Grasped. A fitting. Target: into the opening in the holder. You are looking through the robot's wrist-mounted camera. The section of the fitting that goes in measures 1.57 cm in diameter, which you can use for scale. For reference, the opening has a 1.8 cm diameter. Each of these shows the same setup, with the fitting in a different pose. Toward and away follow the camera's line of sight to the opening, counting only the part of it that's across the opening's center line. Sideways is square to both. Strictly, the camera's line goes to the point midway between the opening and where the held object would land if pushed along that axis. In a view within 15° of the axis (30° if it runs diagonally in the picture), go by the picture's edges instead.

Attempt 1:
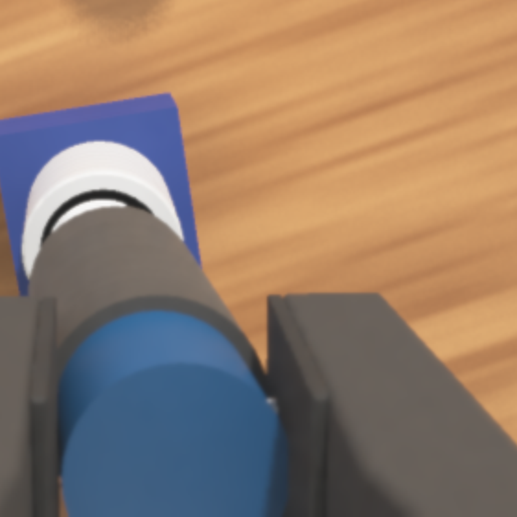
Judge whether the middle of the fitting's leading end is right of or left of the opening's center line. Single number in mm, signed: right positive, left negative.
-0.3
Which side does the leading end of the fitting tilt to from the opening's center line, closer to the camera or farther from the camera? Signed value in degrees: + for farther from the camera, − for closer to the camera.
3
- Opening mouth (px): x=102, y=250
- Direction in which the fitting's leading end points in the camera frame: [-0.07, -0.09, 0.99]

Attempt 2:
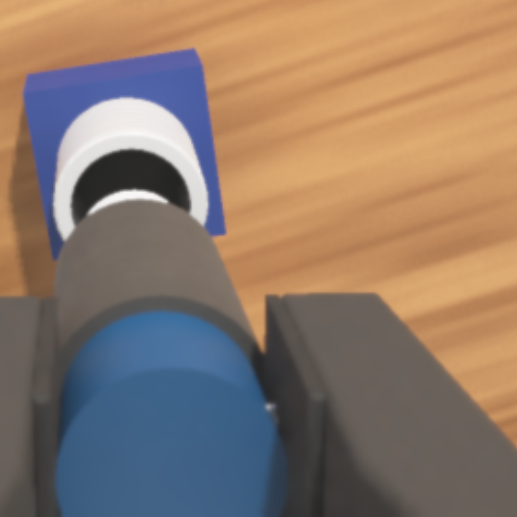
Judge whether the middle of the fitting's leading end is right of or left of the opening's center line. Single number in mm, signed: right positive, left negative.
-0.2
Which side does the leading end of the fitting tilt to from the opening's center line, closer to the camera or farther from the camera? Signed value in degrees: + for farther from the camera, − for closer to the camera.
6
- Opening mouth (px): x=130, y=206
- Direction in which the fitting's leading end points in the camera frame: [0.01, -0.11, 0.99]

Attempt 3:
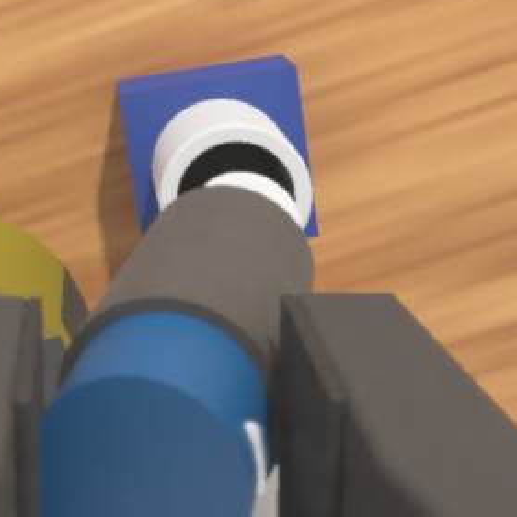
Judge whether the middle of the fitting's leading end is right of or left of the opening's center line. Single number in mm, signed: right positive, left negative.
-0.7
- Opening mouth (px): x=235, y=199
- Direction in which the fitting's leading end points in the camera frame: [0.27, -0.17, 0.95]

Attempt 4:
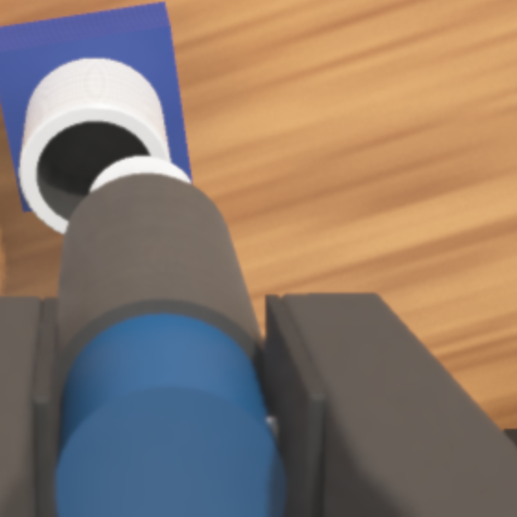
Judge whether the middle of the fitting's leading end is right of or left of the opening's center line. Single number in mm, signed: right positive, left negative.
6.5
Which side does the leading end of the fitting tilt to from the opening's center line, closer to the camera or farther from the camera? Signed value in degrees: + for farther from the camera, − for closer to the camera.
9
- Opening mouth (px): x=95, y=174
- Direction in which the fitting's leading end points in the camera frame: [0.02, -0.21, 0.98]

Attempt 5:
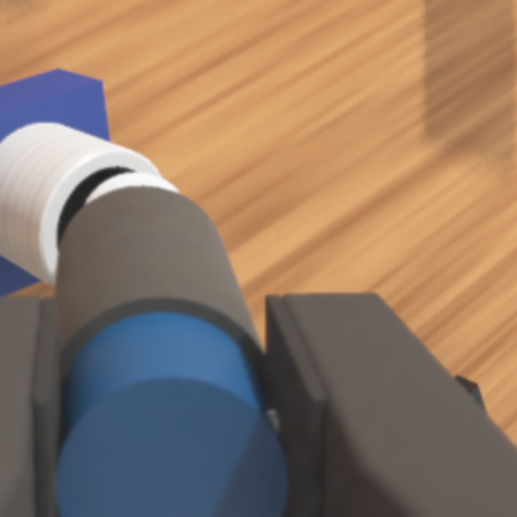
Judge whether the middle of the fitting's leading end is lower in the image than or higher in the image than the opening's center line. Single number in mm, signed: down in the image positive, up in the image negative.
-1.6
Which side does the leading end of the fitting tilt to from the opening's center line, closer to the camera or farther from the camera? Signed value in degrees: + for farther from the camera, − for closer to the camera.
31
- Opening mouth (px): x=108, y=226
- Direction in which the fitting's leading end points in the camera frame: [0.01, -0.16, 0.99]

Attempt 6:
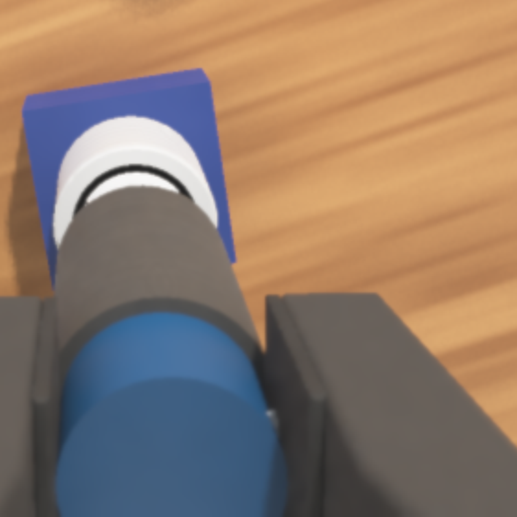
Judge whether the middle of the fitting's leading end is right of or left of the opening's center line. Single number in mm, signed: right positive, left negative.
0.0
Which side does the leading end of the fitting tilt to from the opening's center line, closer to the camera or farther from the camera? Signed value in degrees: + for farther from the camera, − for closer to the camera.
0
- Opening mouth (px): x=135, y=226
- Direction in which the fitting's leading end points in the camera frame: [0.01, -0.16, 0.99]

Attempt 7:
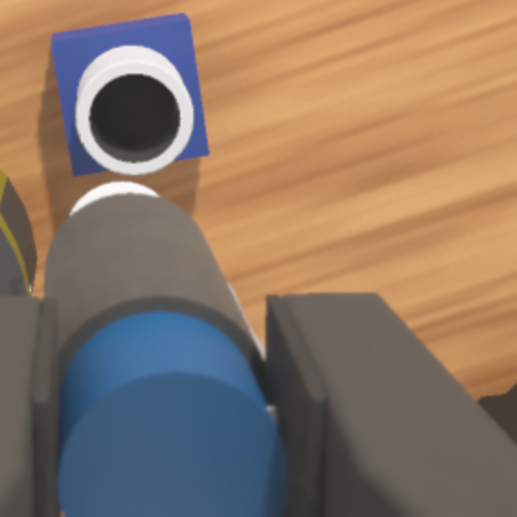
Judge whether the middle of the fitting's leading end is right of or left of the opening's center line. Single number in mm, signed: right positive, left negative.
-4.4
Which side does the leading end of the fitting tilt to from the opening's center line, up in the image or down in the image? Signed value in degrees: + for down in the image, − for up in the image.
2
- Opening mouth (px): x=134, y=118
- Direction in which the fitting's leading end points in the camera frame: [-0.02, -0.14, 0.99]

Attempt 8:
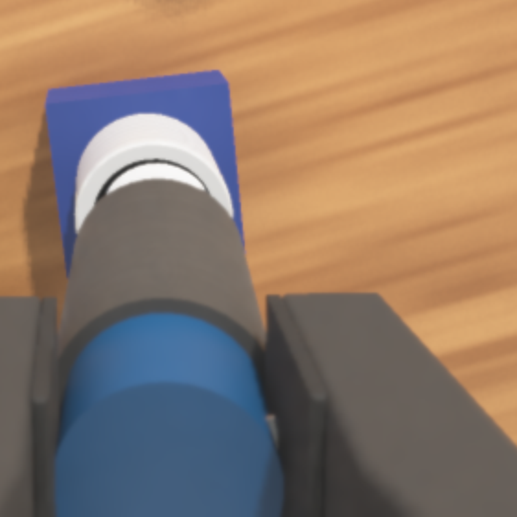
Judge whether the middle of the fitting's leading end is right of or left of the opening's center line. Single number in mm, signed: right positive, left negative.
0.5
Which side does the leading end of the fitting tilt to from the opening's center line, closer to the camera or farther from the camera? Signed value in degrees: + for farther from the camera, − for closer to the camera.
-1
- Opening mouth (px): x=153, y=218
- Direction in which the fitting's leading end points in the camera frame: [0.06, -0.19, 0.98]
